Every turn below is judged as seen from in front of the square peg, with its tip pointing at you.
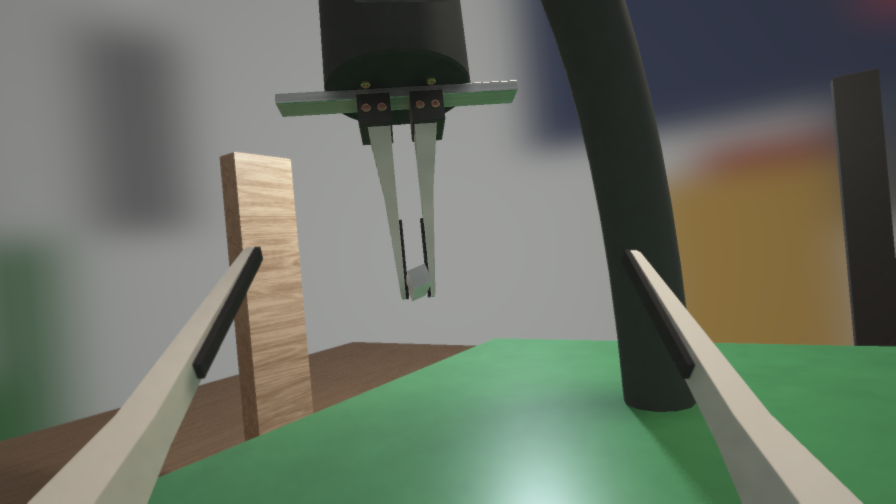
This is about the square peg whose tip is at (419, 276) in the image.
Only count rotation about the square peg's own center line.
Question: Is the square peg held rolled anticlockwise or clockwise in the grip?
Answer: Anticlockwise
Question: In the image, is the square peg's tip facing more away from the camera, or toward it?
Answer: Toward
